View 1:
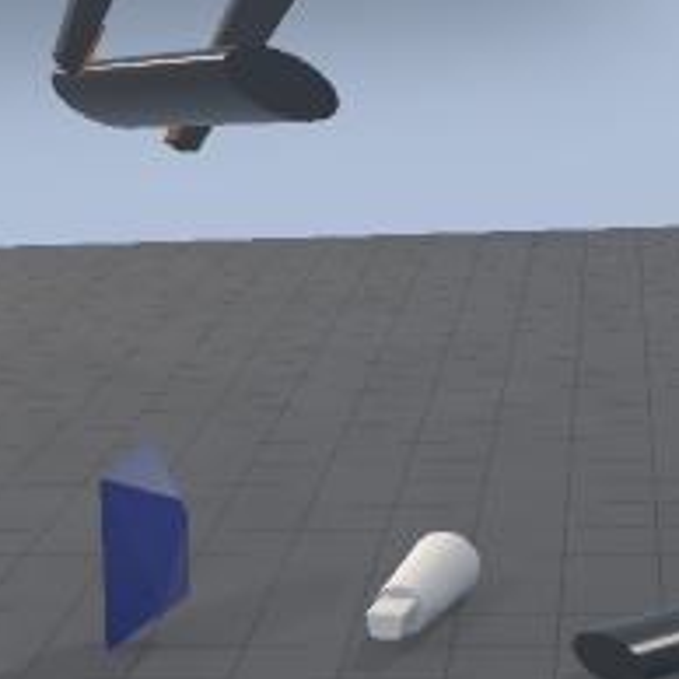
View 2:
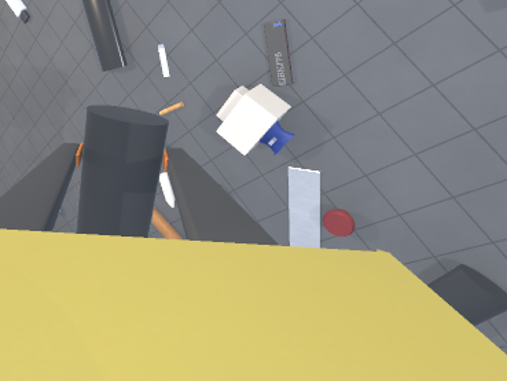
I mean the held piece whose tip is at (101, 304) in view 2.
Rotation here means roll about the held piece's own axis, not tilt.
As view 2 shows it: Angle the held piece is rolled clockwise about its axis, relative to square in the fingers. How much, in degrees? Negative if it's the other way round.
11
